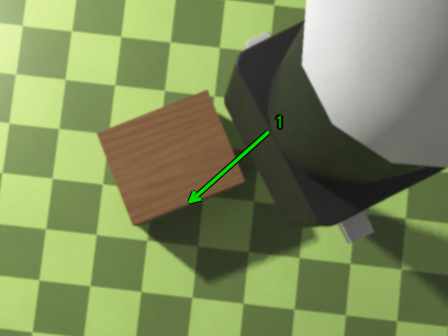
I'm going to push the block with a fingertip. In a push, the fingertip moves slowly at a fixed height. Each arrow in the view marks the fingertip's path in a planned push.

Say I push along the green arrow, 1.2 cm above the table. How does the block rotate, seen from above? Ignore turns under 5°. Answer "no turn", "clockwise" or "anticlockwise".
clockwise
